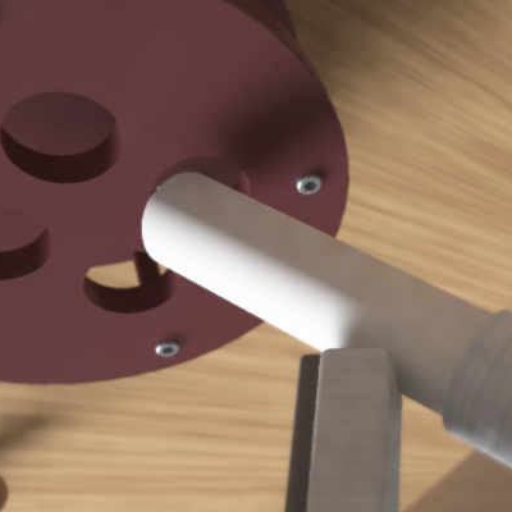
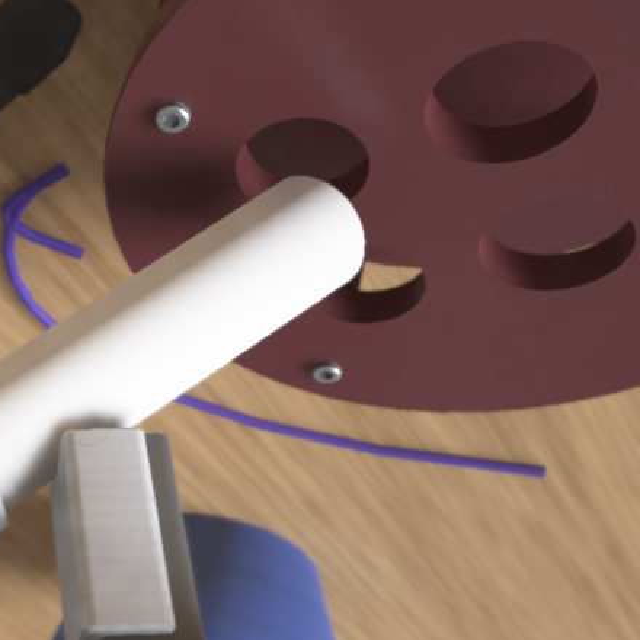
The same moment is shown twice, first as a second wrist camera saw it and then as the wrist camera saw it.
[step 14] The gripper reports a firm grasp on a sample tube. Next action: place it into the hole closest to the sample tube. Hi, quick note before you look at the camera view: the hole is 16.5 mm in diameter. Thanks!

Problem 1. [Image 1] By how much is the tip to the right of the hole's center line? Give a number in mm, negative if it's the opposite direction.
-4.7

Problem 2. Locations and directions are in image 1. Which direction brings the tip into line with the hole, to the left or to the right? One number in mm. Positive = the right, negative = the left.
4.7

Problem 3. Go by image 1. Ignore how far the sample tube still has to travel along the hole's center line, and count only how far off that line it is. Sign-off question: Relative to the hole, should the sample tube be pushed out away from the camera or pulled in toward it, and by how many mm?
Out away from the camera, 2.5 mm

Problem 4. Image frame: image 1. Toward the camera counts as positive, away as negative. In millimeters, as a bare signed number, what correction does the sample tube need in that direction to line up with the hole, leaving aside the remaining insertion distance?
-2.5

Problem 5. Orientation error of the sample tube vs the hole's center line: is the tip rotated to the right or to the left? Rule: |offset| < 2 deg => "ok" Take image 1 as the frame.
left

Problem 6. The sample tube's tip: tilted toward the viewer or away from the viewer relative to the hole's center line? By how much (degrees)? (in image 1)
away, 7.6 deg

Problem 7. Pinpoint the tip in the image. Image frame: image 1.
(177, 217)

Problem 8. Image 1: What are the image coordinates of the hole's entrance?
(202, 195)

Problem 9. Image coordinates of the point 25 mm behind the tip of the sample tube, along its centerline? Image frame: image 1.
(295, 277)

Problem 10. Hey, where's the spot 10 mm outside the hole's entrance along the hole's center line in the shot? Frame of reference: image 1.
(215, 236)

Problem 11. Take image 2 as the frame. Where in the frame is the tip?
(318, 228)

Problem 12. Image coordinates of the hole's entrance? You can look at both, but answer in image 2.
(300, 169)

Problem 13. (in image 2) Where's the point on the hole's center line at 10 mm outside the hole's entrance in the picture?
(287, 224)

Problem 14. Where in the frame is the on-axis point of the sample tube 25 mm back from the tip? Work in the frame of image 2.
(172, 323)

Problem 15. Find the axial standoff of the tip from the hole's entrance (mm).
6.4 mm

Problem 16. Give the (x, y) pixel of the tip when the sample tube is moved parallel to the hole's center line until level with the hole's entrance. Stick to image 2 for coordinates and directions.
(326, 194)

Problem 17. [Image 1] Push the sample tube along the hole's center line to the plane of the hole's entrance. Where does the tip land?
(170, 190)

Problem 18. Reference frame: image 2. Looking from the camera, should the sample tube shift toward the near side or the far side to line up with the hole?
Near side

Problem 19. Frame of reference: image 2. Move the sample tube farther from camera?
No
